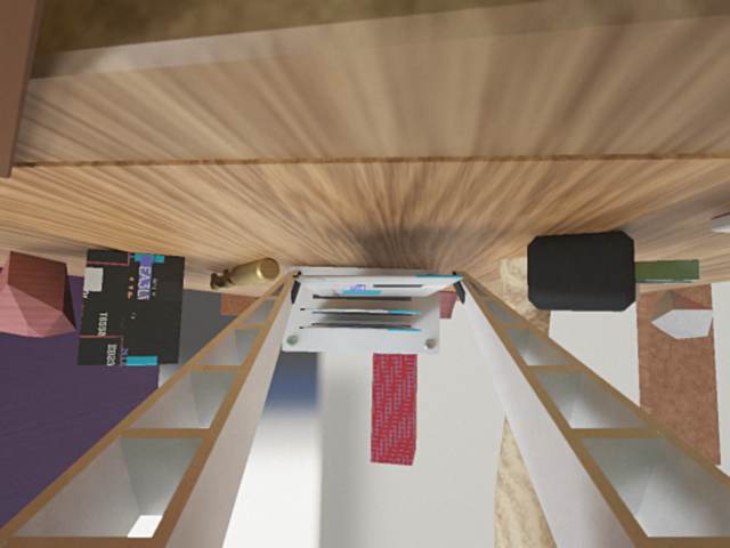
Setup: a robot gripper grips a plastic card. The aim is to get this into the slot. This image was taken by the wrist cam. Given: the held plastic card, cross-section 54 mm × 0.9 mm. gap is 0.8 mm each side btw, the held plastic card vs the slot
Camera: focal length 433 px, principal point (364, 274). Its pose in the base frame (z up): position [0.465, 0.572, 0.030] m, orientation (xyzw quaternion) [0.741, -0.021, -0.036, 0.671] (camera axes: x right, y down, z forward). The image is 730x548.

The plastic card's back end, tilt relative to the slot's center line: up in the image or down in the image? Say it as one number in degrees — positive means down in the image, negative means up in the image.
-1
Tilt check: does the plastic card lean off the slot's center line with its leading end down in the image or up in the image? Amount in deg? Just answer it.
1 degree down
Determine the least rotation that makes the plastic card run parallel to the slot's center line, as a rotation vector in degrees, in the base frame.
[1, 0, 0]
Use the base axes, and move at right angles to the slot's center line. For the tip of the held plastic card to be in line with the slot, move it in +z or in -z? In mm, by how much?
0.1 mm +z
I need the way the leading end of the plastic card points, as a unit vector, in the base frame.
[-0.08, -1.00, 0.02]
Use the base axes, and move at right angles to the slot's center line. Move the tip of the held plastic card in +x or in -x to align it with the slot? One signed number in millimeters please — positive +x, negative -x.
-6.0
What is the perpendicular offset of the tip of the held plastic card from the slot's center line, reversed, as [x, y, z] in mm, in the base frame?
[-6.0, 0.5, 0.1]
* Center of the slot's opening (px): (362, 297)
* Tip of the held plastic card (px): (373, 295)
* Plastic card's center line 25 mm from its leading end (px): (374, 291)
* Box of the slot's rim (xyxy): [312, 294, 411, 300]
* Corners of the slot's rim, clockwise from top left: (312, 294), (411, 296), (411, 300), (312, 298)
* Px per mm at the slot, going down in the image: 1.8
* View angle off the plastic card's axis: 4 degrees
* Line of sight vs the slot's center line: 3 degrees
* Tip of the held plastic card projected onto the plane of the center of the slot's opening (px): (372, 297)
